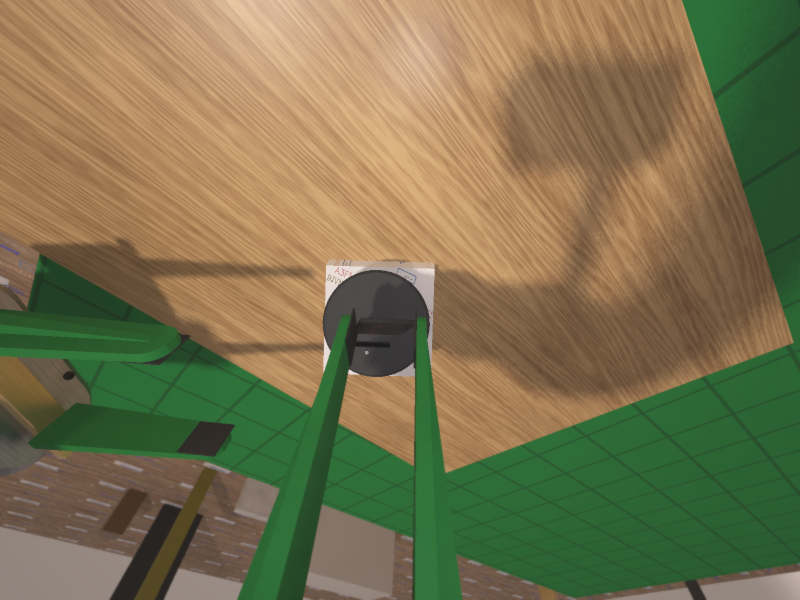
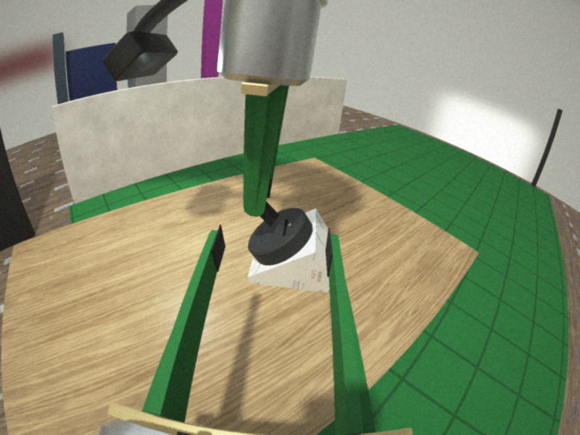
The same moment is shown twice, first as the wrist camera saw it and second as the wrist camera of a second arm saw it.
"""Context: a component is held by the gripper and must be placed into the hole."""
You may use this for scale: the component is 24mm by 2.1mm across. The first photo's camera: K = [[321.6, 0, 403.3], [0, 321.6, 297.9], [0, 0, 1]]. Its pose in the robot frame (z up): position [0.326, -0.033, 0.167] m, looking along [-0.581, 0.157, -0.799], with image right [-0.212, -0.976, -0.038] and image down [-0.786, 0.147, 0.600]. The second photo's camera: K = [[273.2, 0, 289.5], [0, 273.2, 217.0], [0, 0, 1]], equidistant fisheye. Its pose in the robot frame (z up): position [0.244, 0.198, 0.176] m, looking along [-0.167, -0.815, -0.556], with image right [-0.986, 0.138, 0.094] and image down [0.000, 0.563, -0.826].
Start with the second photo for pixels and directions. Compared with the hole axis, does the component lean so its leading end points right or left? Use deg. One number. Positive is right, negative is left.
+8

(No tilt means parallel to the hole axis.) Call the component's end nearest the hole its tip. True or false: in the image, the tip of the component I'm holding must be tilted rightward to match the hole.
False

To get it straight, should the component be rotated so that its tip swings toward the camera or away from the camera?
Away from the camera

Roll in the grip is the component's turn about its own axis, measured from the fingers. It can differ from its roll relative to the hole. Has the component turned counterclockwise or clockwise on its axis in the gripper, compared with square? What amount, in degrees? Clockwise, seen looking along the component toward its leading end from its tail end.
2 degrees counterclockwise

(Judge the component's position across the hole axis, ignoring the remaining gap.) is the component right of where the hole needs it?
no

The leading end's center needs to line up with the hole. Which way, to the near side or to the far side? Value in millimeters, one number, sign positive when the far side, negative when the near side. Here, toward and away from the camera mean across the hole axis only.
-8.4

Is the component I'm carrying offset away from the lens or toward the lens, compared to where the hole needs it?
It's offset away from the lens.

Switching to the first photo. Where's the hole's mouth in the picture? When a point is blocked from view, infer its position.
(367, 344)

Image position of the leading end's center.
(377, 332)

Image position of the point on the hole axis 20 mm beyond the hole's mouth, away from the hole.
(361, 351)

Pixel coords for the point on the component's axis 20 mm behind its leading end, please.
(384, 326)

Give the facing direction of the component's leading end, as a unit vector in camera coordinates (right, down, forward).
[-0.24, 0.25, 0.94]

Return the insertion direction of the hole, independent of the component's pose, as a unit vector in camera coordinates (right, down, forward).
[0.02, -0.02, 1.00]

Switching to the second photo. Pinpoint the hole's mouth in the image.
(285, 226)

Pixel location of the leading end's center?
(275, 220)

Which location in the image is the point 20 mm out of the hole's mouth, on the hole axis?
(272, 208)

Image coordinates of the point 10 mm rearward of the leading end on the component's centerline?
(266, 212)

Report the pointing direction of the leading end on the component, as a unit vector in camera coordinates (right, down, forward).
[0.68, 0.72, 0.11]

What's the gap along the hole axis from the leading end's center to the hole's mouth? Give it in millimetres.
6.1 mm

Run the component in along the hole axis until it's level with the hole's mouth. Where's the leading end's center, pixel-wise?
(278, 226)

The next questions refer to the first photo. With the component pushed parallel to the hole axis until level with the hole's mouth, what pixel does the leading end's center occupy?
(378, 331)

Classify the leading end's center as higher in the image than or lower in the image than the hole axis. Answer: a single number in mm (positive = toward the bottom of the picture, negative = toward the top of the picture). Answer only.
-7.0
